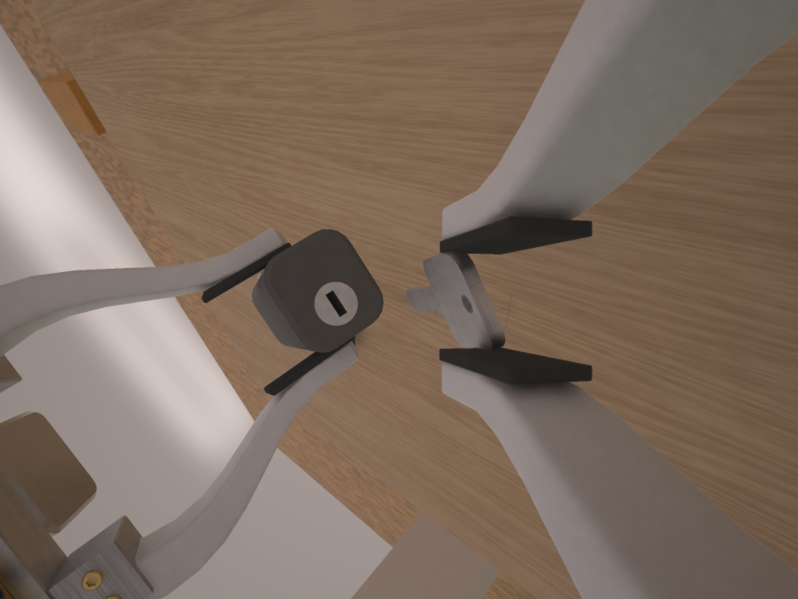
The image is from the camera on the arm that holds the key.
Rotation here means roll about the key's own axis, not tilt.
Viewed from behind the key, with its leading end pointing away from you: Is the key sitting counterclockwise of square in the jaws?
Yes
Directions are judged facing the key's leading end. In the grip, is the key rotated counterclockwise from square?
No
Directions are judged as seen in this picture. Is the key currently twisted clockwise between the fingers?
No
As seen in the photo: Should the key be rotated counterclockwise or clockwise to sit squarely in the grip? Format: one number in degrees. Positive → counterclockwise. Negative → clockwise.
-26
